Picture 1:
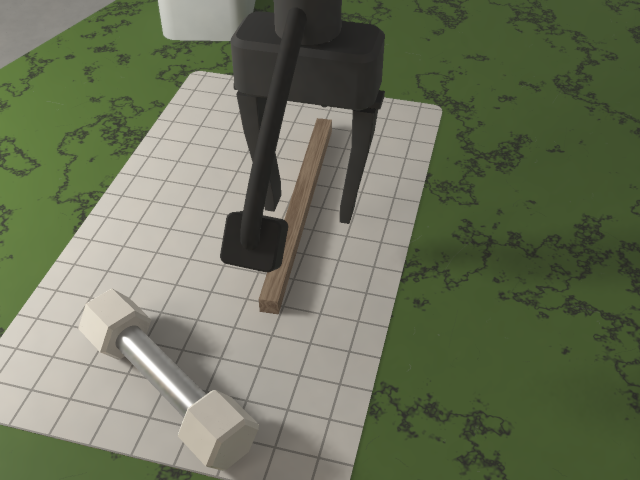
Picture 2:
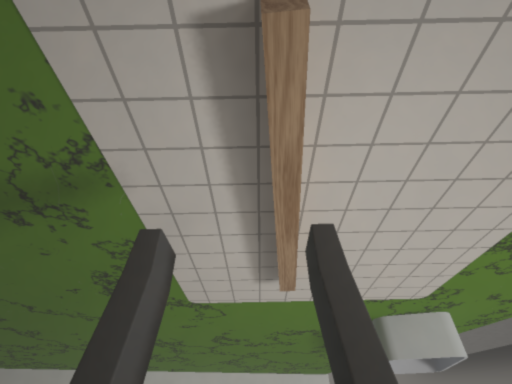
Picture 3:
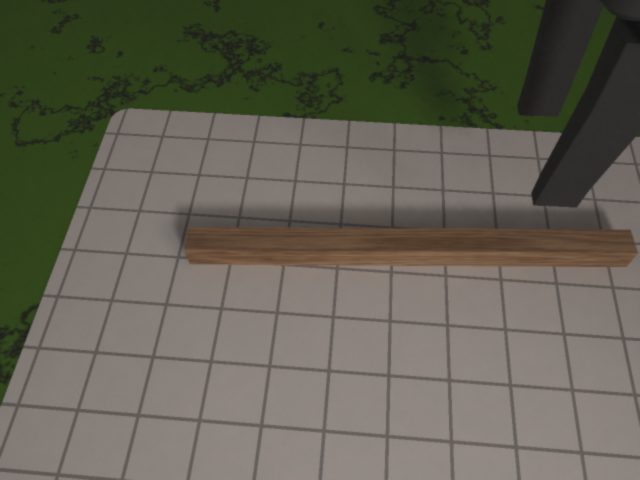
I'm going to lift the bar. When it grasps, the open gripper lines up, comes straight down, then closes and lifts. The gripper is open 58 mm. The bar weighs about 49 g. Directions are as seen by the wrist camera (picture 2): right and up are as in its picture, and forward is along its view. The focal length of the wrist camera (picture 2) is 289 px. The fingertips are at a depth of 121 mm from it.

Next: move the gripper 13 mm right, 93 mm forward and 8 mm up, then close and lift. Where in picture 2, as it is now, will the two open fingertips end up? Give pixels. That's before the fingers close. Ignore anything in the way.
[224, 210] and [302, 207]

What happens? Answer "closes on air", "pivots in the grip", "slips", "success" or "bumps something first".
success
